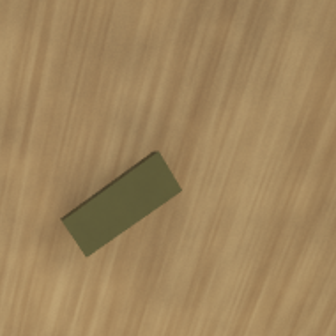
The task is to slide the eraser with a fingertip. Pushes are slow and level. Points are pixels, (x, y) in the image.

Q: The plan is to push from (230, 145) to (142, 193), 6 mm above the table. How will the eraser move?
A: It slides along with almost no turn.
